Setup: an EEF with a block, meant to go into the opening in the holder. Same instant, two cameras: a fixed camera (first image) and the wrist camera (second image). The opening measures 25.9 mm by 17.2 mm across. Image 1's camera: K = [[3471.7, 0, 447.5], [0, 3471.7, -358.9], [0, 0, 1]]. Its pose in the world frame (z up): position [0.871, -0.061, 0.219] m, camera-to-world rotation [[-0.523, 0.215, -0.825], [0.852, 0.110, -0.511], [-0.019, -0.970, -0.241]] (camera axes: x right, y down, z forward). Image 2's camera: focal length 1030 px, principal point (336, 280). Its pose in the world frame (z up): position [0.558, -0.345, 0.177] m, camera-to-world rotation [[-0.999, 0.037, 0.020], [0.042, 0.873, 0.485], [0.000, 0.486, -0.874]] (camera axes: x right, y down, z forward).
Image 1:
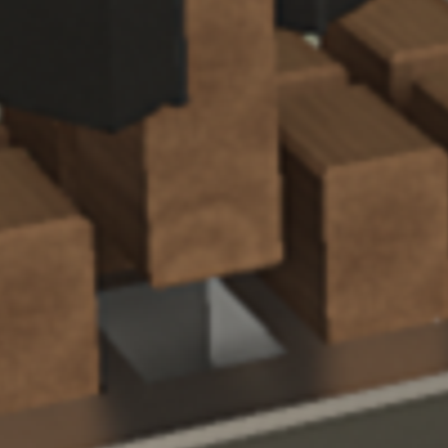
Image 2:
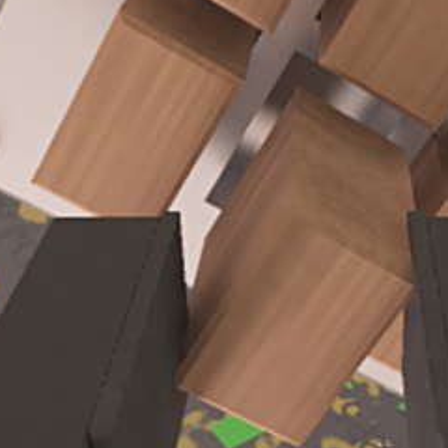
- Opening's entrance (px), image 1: (178, 324)
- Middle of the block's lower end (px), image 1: (180, 241)
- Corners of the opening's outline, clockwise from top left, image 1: (74, 297), (208, 270), (287, 353), (147, 383)
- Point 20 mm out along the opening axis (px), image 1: (172, 167)
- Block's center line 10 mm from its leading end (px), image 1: (177, 162)
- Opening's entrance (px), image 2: (301, 158)
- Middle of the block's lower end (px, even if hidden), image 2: (302, 191)
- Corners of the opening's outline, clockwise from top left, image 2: (295, 49), (403, 114), (306, 256), (203, 201)
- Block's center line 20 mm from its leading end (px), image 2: (298, 262)
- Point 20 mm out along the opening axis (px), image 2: (296, 220)
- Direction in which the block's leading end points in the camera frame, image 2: [0.00, -0.49, 0.87]
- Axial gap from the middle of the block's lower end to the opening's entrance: 10 mm
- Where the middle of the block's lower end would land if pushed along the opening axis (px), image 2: (305, 160)
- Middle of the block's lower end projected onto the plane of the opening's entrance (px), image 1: (183, 323)
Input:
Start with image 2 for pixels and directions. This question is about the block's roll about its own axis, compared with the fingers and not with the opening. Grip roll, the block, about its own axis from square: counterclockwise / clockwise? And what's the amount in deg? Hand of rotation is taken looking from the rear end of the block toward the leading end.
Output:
32° clockwise
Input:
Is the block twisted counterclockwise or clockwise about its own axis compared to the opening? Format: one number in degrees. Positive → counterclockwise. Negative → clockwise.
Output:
0
